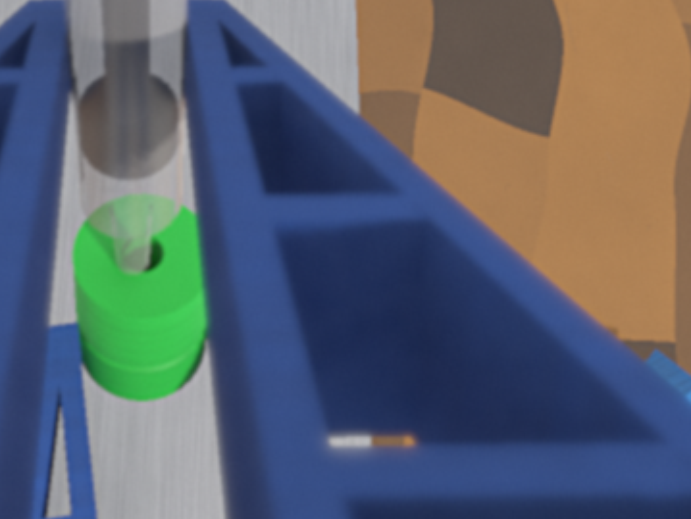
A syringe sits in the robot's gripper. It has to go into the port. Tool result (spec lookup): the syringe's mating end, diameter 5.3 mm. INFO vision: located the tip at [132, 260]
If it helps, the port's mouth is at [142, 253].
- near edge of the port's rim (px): [142, 272]
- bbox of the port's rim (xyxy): [121, 234, 164, 272]
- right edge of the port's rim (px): [164, 253]
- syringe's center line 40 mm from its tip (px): [127, 65]
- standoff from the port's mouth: 0.7 mm
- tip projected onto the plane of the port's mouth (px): [132, 262]
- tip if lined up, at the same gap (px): [142, 250]

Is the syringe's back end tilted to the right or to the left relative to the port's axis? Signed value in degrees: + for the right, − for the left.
-1

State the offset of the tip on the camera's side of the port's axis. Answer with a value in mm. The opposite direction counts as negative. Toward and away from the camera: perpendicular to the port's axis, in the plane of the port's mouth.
1.5
